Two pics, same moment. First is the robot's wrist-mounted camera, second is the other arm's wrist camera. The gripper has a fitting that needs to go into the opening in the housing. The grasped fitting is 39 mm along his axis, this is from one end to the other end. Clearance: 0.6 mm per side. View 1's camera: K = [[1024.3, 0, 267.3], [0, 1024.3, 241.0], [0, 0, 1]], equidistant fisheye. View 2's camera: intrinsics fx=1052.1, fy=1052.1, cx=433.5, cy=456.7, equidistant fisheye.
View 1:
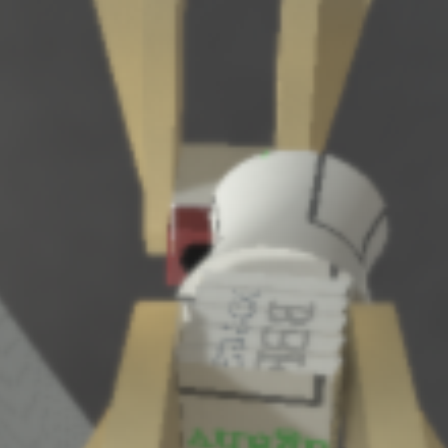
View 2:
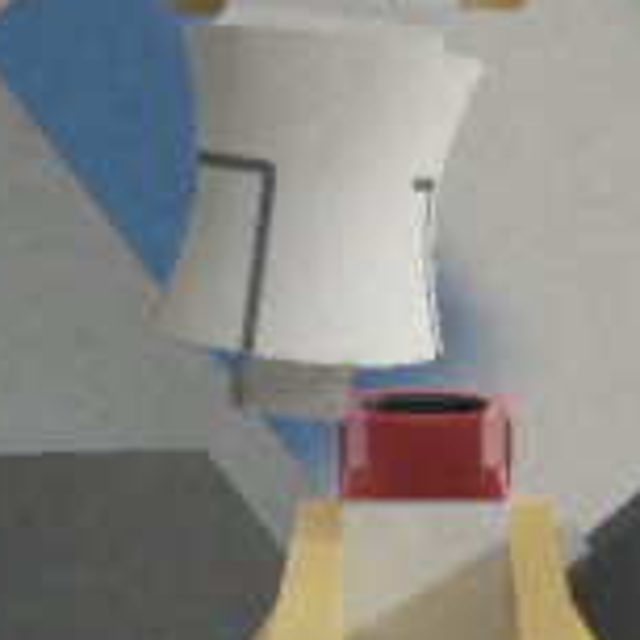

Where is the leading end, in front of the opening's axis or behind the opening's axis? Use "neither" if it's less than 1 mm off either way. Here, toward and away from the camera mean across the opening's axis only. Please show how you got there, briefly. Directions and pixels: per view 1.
View 1: leading end at [304, 197], opening at [221, 260]
View 2: leading end at [287, 411], opening at [425, 403]
Let g be the gap along the axis, d the offset away from view 1's camera, and s the offset to the right in view 1
s ≈ 10.0 mm
In view 1 it looks -8.2 mm out along the axis: 0.51 g + 0.86 d - 0.07 s = -8.2
In view 2 it looks -0.6 mm out along the axis: 0.95 g + 0.31 d - 0.01 s = -0.6
Solving: g = 2.9 mm, d = -10.4 mm
Final answer: in front
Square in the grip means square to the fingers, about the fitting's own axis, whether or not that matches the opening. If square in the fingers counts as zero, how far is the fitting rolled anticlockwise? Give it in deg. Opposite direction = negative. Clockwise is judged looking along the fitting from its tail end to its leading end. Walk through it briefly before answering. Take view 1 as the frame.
Across its leading end, its midline runs from [271, 194] to [337, 199]
Square in the fingers, that would run from [271, 194] to [337, 199]
So it's rolled about 0°
Final answer: 0
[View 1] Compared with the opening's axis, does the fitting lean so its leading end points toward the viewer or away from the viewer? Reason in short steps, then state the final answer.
Leading end at [304, 197]
30 mm back along its center line: [269, 355]
If it were straight, that would be at [314, 343]
The difference has a component of 14.6 px away from the viewer
At about 8.79 px/mm, that's 14.6 / 8.79 = 1.7 mm
Its tail end leans asin(1.7 / 30) = 3° that way, so its leading end points toward the viewer
Final answer: toward
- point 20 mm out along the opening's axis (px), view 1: [214, 353]
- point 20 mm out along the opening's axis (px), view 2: [426, 153]
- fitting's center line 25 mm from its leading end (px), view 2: [332, 53]
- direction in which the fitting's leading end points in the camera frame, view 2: [-0.14, 0.95, 0.29]
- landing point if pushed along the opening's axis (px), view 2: [289, 449]
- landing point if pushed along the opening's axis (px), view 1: [303, 186]
